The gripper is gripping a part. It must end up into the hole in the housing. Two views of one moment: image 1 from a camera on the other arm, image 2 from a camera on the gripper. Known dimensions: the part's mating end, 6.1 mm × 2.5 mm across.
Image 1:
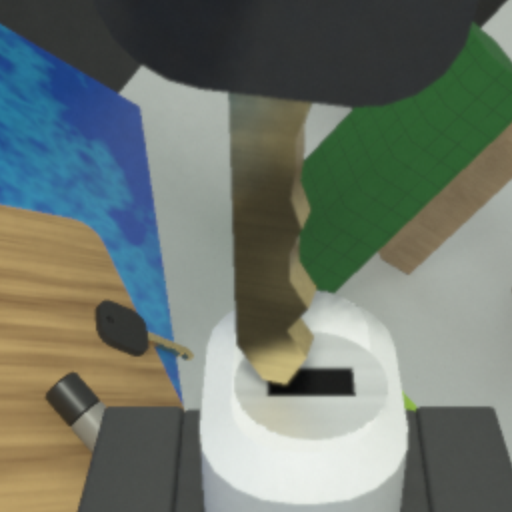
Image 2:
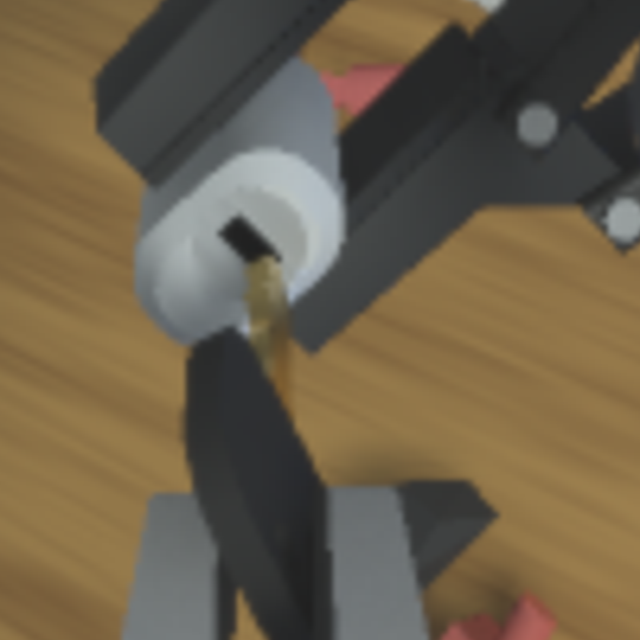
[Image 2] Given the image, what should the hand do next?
Roll the part 15 degrees anticlockwise, as seen from its back end. Shift the part 2 mm to the left and 2 mm toward the viewer. Then slide it straight in.
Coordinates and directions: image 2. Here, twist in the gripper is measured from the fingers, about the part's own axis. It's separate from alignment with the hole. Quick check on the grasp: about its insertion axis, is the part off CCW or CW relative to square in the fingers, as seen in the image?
CCW
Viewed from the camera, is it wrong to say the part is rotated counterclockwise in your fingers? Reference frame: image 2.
No
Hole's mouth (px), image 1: x=310, y=382
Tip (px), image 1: x=278, y=370
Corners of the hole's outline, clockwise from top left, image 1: x=267, y=367, x=352, y=367, x=355, y=397, x=266, y=397
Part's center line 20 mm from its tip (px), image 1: x=279, y=146
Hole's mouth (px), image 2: x=250, y=245
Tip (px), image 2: x=265, y=268
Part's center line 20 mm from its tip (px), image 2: x=266, y=383
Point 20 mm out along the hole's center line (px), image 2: x=248, y=356
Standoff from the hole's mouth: 1 mm
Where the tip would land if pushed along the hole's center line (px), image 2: x=265, y=262
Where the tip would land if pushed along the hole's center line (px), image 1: x=278, y=381
